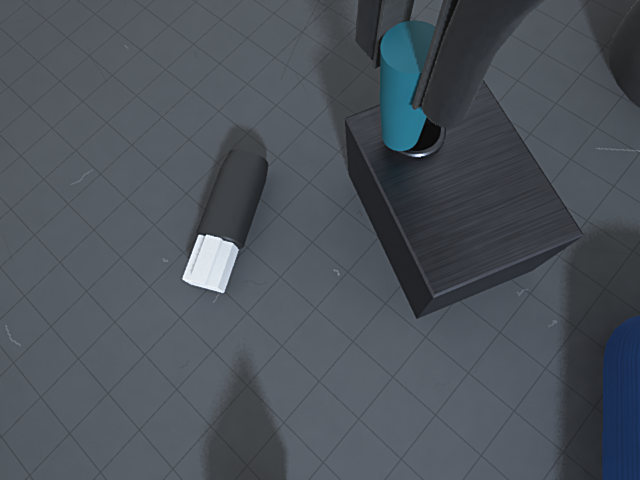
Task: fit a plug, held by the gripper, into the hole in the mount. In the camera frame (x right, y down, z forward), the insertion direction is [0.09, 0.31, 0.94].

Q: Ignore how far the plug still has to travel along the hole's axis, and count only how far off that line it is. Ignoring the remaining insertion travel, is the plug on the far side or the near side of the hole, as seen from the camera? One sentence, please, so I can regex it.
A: It is on the near side.

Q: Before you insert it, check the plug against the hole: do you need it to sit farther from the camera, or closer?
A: Farther

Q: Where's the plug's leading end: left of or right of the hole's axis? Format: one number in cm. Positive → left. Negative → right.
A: +0.4

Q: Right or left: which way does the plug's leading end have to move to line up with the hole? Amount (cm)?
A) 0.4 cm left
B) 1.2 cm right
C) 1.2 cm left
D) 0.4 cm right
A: D
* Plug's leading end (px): (400, 134)
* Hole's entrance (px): (416, 129)
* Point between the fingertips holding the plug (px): (406, 80)
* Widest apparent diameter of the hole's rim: 49 px
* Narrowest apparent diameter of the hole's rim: 42 px
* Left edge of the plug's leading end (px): (382, 132)
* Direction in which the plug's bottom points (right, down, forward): [0.09, 0.31, 0.95]
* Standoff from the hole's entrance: 0.1 cm
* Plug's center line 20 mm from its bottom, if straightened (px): (408, 82)
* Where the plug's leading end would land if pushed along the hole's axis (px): (399, 137)
